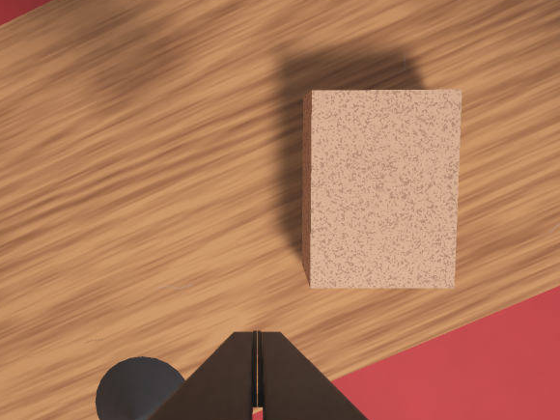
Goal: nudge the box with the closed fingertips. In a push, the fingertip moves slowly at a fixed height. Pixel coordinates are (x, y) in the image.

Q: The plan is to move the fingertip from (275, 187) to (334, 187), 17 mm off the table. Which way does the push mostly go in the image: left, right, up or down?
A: right

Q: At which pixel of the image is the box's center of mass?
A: (373, 186)

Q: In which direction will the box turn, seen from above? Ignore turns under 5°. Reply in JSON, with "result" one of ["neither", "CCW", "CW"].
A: {"result": "neither"}
